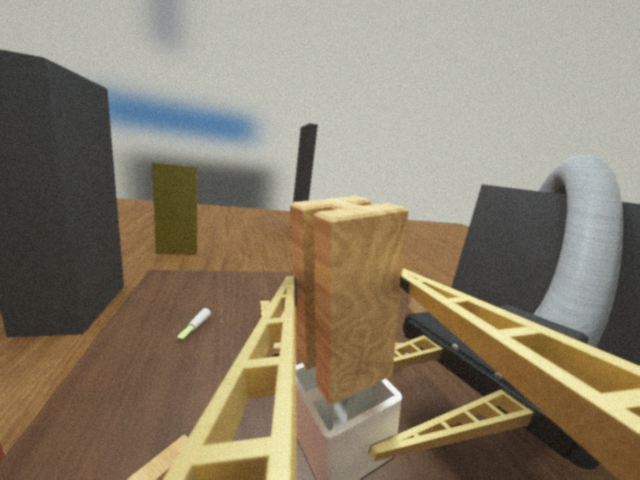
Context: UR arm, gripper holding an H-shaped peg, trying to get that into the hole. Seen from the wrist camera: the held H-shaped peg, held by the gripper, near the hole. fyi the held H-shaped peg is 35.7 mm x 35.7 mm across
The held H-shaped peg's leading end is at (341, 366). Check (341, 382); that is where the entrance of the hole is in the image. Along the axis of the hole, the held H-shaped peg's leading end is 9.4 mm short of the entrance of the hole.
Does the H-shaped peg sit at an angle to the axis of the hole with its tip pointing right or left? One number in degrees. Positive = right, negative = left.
0
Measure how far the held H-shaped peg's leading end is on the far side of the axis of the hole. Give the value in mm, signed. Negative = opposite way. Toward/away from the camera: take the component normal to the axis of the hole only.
1.1
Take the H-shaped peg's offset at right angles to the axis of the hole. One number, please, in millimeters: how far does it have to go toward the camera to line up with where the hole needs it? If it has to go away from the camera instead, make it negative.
+1.1 mm
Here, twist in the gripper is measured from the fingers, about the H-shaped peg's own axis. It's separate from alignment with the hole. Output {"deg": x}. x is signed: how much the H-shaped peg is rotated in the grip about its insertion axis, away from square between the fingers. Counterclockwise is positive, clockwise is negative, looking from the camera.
{"deg": 23}
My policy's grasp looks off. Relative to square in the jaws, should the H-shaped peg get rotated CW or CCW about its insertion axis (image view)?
CW
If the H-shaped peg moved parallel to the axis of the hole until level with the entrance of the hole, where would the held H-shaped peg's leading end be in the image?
(341, 380)
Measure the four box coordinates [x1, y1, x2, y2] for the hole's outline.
[293, 350, 395, 426]
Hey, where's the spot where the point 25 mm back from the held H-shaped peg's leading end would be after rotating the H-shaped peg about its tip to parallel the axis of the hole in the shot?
(342, 325)
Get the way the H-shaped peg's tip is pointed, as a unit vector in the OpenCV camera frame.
[0.02, 0.95, 0.32]
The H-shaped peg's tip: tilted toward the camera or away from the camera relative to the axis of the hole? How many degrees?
0 deg
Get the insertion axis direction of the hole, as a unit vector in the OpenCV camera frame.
[0.02, 0.95, 0.32]
